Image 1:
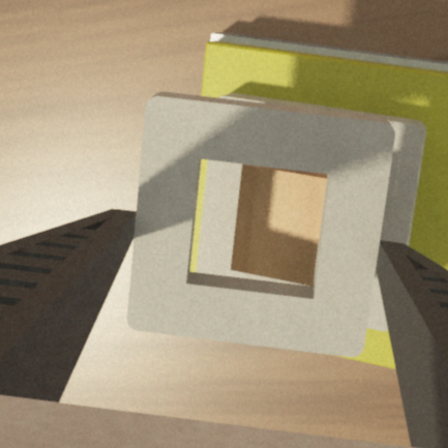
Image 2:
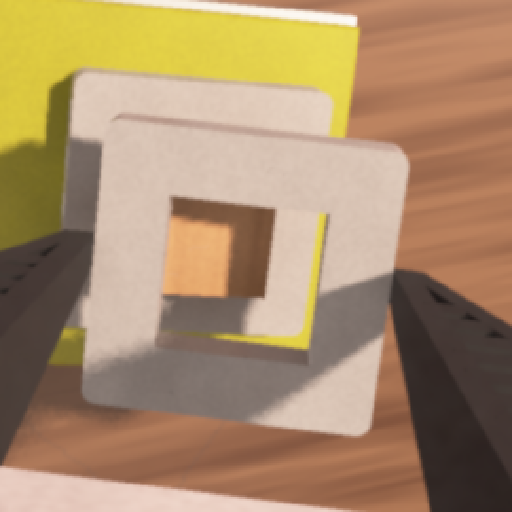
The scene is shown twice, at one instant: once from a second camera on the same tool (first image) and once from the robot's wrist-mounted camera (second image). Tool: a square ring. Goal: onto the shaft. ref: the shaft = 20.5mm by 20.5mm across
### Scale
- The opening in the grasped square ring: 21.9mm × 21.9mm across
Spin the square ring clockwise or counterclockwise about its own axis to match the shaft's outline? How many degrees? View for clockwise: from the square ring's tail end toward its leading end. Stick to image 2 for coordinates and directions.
0 degrees

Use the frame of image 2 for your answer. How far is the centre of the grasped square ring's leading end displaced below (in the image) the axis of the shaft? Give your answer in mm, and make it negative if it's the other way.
+3

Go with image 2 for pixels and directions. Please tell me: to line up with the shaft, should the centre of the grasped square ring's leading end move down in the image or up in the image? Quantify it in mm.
3 mm up

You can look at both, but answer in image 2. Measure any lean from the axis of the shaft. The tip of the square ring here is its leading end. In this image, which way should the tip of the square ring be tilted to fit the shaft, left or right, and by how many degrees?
Left, 13 degrees

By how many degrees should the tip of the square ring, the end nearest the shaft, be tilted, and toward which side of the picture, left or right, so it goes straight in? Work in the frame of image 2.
13° to the left
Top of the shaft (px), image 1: [289, 227]
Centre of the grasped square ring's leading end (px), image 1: [258, 219]
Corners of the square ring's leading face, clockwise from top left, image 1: [152, 89], [392, 117], [359, 343], [132, 315]
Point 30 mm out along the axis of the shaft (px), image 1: [244, 274]
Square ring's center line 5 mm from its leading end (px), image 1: [257, 227]
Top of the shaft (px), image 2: [206, 230]
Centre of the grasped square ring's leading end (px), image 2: [241, 268]
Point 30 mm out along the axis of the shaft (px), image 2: [247, 294]
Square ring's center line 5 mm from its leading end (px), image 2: [240, 278]
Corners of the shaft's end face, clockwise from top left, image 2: [145, 158], [281, 168], [265, 298], [132, 292]
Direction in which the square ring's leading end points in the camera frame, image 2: [0.06, -0.21, 0.98]
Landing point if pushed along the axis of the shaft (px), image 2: [230, 250]
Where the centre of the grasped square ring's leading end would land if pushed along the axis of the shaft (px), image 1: [270, 208]
